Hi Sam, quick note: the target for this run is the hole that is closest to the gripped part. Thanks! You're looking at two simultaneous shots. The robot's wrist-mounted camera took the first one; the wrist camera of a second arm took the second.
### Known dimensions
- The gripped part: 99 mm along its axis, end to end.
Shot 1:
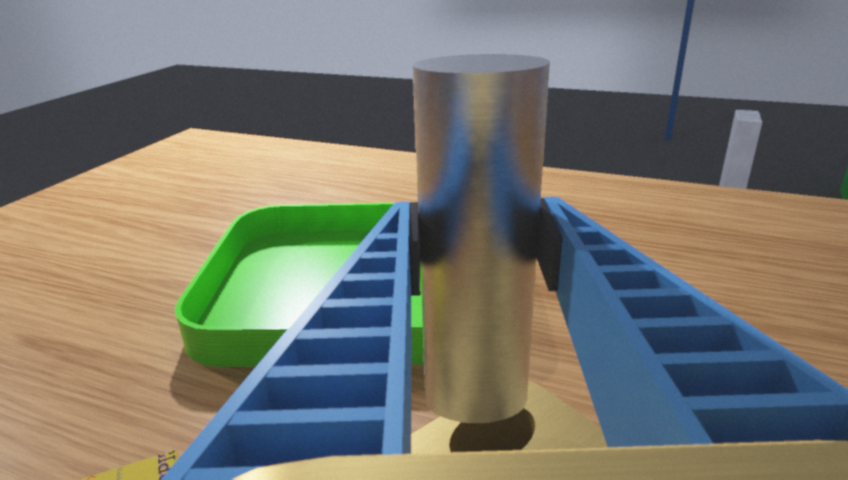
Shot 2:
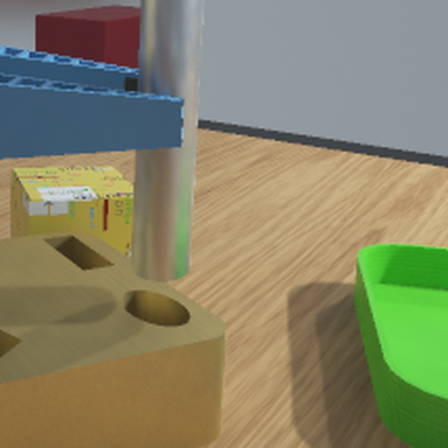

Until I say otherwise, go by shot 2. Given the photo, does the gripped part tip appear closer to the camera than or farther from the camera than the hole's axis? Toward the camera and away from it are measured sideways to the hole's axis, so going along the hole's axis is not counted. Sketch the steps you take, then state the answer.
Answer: Shot 2: lower end at [160, 265], hole at [154, 307]
Shot 1: lower end at [476, 398], hole at [492, 433]
Let g be the gap along the axis, d the offset away from shot 2's camera, and s the offset to the right in shot 2
s ≈ 1.4 mm
In shot 2 it looks 14.6 mm out along the axis: 0.92 g + 0.4 d = 14.6
In shot 1 it looks -5.4 mm across the axis (right is positive): -0.98 d - 0.21 s = -5.4
Solving: g = 13.6 mm, d = 5.2 mm
=> Farther

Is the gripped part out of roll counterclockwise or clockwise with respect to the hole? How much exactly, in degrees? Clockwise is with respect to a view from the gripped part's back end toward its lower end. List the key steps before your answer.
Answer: Across its lower end, its midline runs from [131, 262] to [189, 267]
Matched to the hole, that would run from [135, 269] to [184, 260]
So it's rolled about 37° clockwise
=> Clockwise, 37 degrees

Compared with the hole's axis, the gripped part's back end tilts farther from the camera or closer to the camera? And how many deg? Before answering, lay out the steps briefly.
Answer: If it were straight, the gripped part would be seen about 69° from end-on
It's seen about 69° from end-on
Its back end leans 69 - 69 = 0°
=> 0 degrees
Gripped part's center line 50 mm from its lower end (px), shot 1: [478, 253]
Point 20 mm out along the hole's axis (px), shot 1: [494, 383]
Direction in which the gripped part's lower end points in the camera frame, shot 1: [0.03, 0.88, 0.47]
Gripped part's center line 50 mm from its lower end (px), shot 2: [166, 125]
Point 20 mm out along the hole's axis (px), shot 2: [156, 252]
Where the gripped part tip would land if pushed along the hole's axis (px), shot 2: [158, 301]
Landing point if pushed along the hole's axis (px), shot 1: [475, 431]
